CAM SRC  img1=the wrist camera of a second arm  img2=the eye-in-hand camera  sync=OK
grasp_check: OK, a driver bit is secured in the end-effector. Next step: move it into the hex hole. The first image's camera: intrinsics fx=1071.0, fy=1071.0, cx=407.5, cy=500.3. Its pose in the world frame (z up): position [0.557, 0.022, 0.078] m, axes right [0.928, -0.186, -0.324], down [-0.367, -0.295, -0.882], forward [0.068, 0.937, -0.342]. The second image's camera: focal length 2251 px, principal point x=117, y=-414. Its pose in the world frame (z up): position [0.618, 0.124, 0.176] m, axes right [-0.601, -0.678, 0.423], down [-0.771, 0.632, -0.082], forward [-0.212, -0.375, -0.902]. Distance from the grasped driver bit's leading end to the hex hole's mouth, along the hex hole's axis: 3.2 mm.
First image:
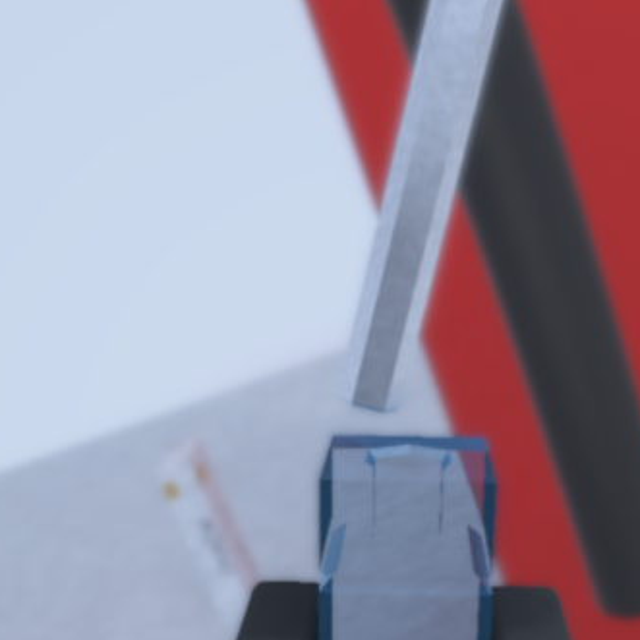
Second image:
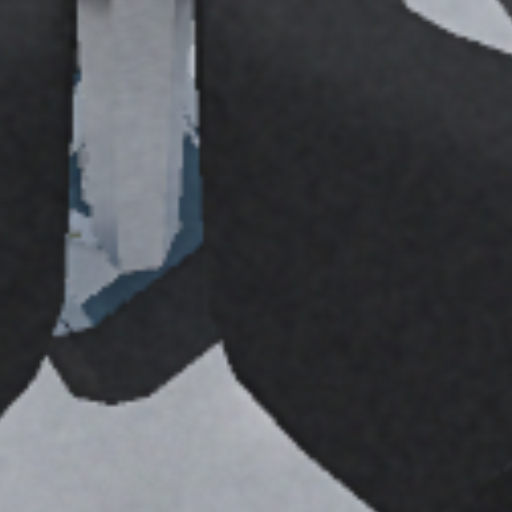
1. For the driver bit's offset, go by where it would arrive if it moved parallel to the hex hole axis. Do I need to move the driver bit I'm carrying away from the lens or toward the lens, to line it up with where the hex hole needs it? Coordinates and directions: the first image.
I need to move it toward the lens.

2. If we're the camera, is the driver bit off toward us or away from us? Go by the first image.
away from us

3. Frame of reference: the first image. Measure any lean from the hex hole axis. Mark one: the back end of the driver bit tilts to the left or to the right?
right

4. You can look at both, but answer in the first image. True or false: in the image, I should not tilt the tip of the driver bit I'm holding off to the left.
True

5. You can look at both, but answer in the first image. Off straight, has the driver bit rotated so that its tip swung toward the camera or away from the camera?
Toward the camera

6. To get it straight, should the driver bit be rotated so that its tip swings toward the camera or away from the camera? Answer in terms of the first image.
Away from the camera

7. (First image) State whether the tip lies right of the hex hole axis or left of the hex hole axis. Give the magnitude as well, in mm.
left, 3 mm
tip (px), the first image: x=367, y=406
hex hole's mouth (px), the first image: x=408, y=456
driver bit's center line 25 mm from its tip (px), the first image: x=452, y=56
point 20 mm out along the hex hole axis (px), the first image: x=414, y=169
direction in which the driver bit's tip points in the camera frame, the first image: [-0.24, 0.95, 0.21]
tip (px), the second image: x=135, y=233
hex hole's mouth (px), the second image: x=124, y=169
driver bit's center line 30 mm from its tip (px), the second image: x=135, y=80
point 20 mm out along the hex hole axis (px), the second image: x=199, y=125
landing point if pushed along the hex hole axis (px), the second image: x=124, y=237
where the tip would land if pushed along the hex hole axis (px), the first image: x=366, y=448
